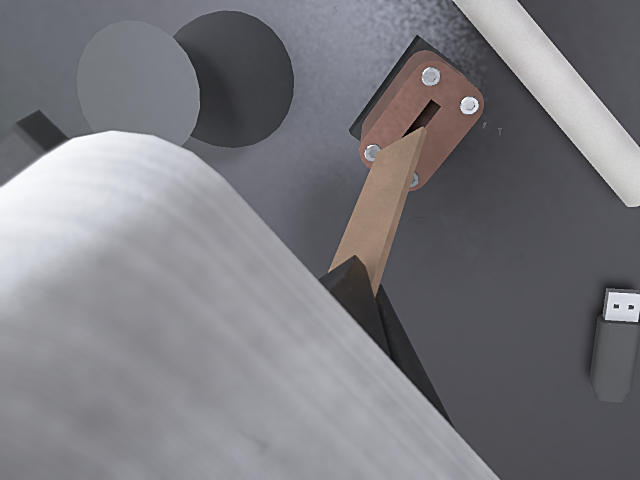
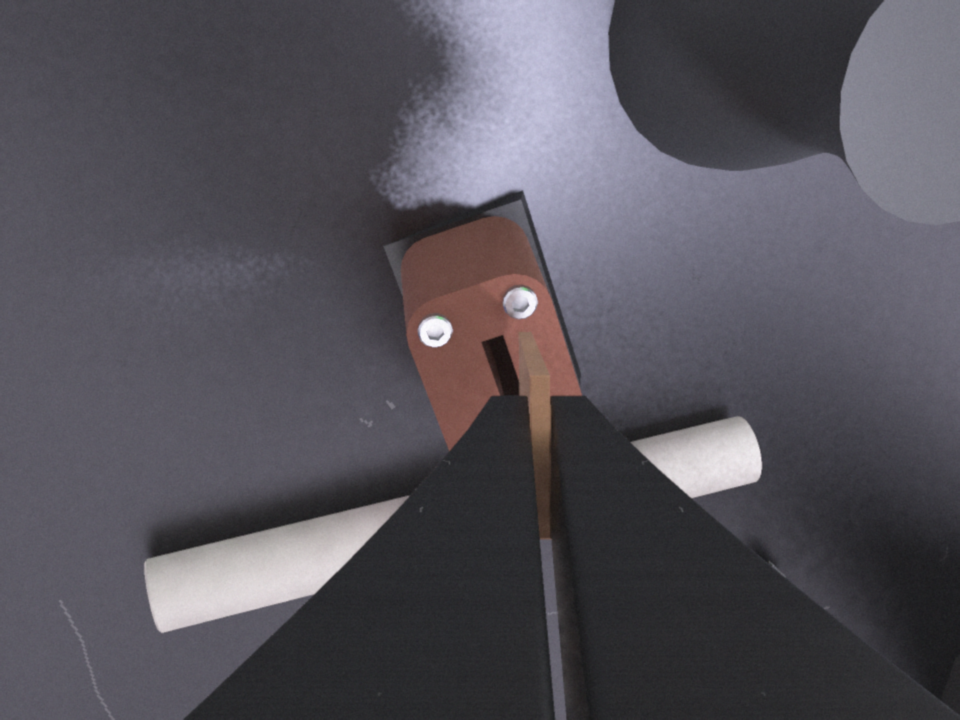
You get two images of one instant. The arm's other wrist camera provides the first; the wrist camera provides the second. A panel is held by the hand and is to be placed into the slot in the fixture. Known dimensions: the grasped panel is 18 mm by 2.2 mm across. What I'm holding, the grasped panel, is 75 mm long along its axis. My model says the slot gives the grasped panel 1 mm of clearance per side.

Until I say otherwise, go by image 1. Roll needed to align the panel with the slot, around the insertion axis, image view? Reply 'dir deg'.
ccw 18
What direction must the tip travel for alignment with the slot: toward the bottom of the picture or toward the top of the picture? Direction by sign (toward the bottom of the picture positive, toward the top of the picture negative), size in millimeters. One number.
-2.2
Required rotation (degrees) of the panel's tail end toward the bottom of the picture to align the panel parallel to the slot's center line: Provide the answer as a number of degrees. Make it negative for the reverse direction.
-17
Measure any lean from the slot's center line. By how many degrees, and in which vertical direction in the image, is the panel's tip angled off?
17° up
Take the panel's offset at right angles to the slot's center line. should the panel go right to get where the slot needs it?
yes
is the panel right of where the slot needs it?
no
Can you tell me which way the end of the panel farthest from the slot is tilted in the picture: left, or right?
Left
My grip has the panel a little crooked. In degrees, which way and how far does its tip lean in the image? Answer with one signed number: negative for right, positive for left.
-12°
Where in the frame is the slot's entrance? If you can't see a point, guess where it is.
[417, 127]
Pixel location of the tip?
[401, 141]
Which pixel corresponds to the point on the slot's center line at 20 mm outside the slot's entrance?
[421, 142]
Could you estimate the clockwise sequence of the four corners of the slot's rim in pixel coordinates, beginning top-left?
[431, 99], [441, 106], [403, 154], [393, 147]
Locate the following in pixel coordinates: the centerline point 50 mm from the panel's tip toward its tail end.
[365, 241]
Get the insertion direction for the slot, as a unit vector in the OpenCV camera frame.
[0.09, -0.41, 0.91]
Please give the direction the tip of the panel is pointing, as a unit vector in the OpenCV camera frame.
[0.29, -0.65, 0.71]
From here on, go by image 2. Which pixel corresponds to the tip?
[525, 383]
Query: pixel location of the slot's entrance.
[508, 385]
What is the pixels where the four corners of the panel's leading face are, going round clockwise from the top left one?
[518, 332], [531, 331], [532, 435], [519, 435]
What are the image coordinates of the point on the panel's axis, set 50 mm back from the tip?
[533, 424]
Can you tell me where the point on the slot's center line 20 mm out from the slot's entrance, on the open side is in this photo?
[522, 437]
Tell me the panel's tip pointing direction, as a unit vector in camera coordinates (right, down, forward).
[0.02, -0.09, 1.00]
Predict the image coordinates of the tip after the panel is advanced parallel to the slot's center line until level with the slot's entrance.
[517, 357]
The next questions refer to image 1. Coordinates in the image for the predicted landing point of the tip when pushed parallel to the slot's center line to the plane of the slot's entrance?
[400, 133]
